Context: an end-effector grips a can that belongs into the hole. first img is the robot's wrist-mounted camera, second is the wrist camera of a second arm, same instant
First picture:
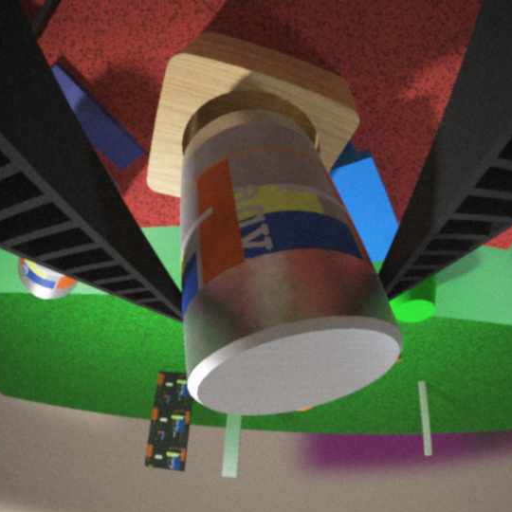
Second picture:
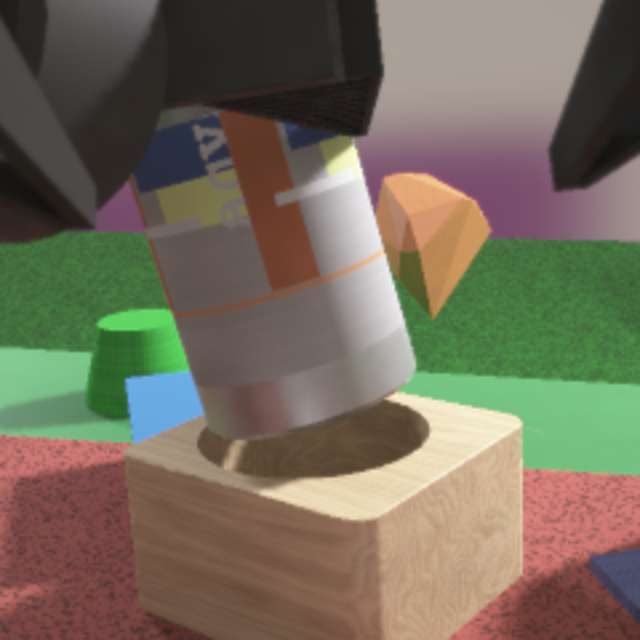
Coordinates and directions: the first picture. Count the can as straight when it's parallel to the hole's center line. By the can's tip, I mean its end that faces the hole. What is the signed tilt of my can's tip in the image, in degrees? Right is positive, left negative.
-13.4°
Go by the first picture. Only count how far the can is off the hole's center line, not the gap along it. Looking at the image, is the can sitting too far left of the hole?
No
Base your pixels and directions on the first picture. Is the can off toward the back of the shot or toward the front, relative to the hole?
Toward the back
